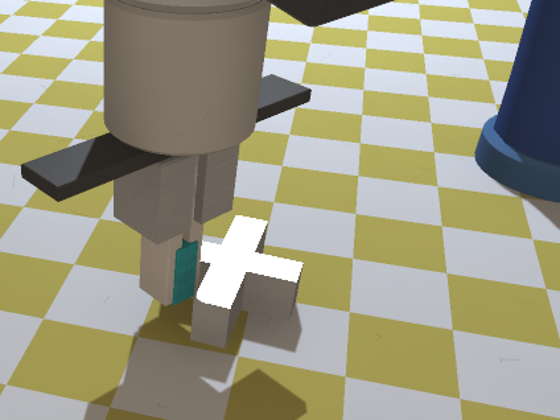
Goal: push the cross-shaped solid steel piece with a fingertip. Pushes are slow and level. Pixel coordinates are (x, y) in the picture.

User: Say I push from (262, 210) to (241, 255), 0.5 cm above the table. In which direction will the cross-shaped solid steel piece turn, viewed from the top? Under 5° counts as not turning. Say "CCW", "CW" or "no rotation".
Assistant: no rotation
